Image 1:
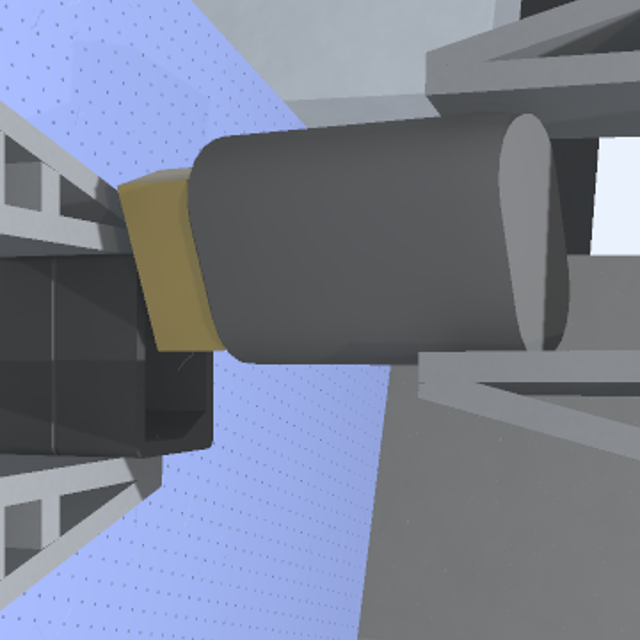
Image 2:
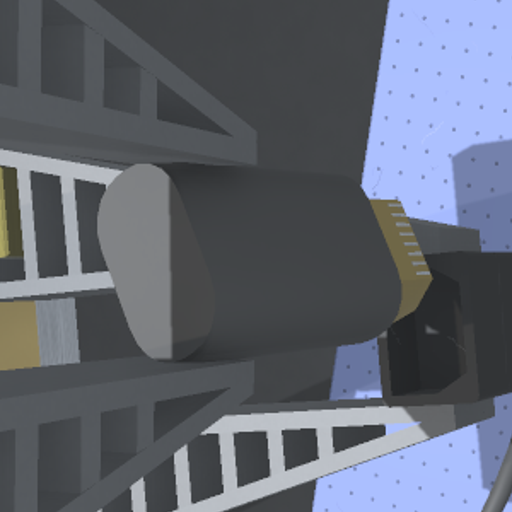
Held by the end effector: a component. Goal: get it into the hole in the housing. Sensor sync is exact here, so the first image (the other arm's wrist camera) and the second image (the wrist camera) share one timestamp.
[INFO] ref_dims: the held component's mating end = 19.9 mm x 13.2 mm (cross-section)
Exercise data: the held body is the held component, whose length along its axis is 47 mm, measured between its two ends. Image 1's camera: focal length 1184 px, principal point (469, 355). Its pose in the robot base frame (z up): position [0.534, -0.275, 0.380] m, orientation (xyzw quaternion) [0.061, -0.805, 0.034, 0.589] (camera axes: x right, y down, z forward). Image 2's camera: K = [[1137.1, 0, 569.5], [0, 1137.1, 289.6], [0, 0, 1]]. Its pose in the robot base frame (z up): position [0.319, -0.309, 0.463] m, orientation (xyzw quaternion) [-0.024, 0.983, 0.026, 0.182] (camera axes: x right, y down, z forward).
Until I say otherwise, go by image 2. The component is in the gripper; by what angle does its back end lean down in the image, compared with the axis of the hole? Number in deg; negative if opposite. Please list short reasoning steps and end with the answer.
Tip at (387, 257)
30 mm back along its center line: (253, 260)
If it were straight, that would be at (276, 257)
The difference has a component of 1.6 px down in the image
At about 7.26 px/mm, that's 1.6 / 7.26 = 0.2 mm
Its back end leans asin(0.2 / 30) = 0° that way
So: 0
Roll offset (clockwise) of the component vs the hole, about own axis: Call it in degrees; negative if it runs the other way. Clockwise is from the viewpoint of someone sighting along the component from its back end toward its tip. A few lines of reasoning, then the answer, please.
Across its tip, its midline runs from (365, 202) to (410, 313)
Matched to the hole, that would run from (382, 196) to (392, 318)
So it's rolled about 21° counterclockwise
So: -21
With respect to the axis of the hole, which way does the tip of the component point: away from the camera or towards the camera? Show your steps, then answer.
Tip at (387, 257)
30 mm back along its center line: (253, 260)
If it were straight, that would be at (276, 257)
The difference has a component of 23.7 px away from the camera
At about 6.08 px/mm, that's 23.7 / 6.08 = 3.9 mm
Its back end leans asin(3.9 / 30) = 7° that way, so its tip points towards the camera
So: towards
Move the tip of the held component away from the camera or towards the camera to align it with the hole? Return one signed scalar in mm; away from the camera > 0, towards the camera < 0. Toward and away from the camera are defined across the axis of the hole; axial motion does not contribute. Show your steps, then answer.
Image 2: tip at (387, 257), hole at (424, 330)
Image 1: tip at (171, 253), hole at (177, 355)
Let g be the gap along the axis, d the offset away from image 2's camera, and s the offset downward in image 2
s ≈ -12.1 mm
In image 2 it looks 4.4 mm out along the axis: 0.48 g + 0.88 d + 0.06 s = 4.4
In image 1 it looks -0.7 mm out along the axis: 0.85 g - 0.52 d - 0.02 s = -0.7
Solving: g = 1.8 mm, d = 4.8 mm
So: -4.8
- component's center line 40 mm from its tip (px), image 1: (472, 241)
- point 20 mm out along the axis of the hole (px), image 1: (324, 355)
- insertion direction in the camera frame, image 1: [-0.95, 0.00, 0.30]
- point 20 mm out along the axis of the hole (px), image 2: (358, 338)
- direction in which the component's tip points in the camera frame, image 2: [0.48, -0.04, 0.88]
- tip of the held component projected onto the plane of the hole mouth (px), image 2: (393, 257)
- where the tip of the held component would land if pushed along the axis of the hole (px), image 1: (157, 254)
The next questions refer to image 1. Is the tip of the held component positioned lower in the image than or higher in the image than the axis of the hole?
higher
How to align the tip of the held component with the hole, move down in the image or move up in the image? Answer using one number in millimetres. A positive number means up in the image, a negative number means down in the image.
-12.4
